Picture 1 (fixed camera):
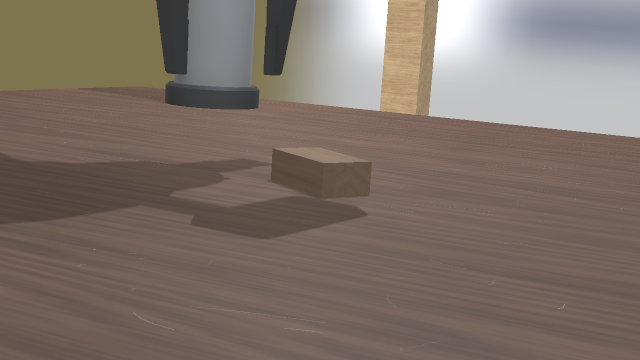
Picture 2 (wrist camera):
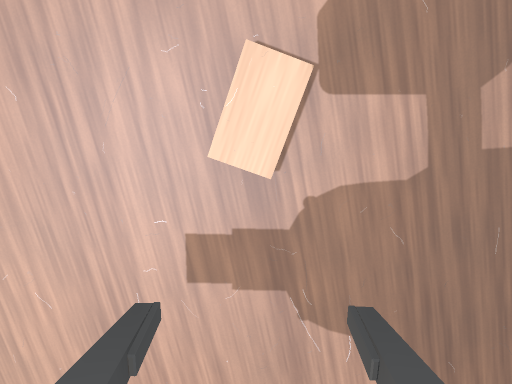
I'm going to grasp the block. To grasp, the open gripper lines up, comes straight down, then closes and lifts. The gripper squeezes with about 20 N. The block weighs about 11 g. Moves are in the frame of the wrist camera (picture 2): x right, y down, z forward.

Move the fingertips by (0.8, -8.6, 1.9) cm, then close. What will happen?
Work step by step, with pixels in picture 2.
Open fingertips: (194, 67) and (354, 69)
Their height above the table: 0.7 cm
Way in: clear.
The fingers overlap it by 0.8 cm from their tips.
Width at the pads: 2.8 cm
Once gripped, the pads press on it about 10° from head-on.
Weight: about 11 g
Center of mass: (259, 111), 1.7 cm horizontally from the middle of where it's gripped
The pads can hold that.
Answer: It's held firmly, and lifts cleanly.
